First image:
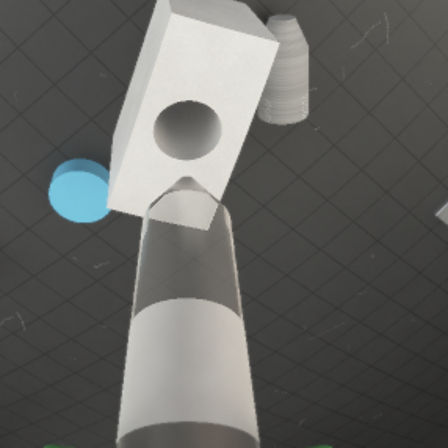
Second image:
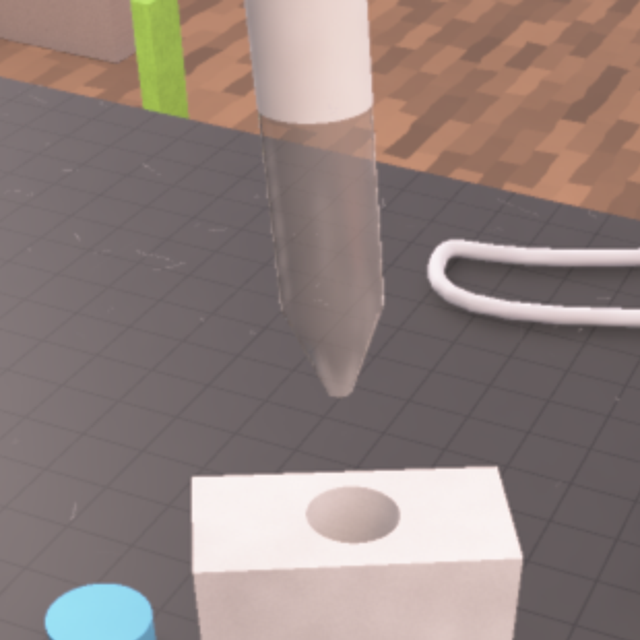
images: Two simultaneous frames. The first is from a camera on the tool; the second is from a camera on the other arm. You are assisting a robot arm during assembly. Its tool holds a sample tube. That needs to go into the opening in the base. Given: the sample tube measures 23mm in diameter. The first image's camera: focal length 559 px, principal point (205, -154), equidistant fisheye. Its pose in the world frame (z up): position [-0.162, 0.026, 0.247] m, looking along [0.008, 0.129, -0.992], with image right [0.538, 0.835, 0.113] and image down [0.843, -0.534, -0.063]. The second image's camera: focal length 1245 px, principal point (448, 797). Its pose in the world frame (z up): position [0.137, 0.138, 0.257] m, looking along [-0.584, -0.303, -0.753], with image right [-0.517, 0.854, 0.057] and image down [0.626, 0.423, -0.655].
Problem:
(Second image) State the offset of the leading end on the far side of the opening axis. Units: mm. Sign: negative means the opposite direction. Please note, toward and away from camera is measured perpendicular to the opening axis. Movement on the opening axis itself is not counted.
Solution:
+2.1

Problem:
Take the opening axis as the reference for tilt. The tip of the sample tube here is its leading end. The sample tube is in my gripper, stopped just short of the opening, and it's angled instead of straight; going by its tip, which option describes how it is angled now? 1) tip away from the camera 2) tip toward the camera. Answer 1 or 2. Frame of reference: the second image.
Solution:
2

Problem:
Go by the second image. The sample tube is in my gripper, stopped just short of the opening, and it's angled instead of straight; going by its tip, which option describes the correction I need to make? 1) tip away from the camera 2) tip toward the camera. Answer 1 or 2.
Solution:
1

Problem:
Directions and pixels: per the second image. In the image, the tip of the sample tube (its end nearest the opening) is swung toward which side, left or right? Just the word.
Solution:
right

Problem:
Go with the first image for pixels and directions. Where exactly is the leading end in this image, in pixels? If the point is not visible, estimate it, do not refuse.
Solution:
(186, 183)

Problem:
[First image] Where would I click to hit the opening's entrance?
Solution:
(187, 131)

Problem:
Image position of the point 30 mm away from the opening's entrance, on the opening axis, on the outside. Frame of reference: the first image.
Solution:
(196, 171)

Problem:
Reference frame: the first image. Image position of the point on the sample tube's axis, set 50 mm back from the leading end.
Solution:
(187, 297)

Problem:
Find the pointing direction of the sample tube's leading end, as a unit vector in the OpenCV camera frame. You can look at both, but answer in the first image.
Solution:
[-0.03, 0.02, 1.00]

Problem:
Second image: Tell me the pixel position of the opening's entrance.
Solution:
(353, 514)

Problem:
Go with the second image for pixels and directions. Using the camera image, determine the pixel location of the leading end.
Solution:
(340, 391)

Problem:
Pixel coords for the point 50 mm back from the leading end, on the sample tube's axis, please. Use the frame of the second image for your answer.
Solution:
(320, 165)

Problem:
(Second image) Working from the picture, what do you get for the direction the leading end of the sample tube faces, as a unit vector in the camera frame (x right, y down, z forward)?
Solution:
[0.02, 0.70, 0.72]

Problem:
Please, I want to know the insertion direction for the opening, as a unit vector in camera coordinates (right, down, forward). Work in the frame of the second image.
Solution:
[-0.06, 0.66, 0.75]

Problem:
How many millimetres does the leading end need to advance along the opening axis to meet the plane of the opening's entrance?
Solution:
33.5 mm

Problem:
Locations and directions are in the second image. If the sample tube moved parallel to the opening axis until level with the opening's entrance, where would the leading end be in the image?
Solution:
(341, 509)

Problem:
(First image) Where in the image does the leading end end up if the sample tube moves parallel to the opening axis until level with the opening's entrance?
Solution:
(178, 136)

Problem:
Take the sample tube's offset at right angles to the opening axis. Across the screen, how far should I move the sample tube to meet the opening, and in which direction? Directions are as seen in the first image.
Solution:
3.4 mm to the right
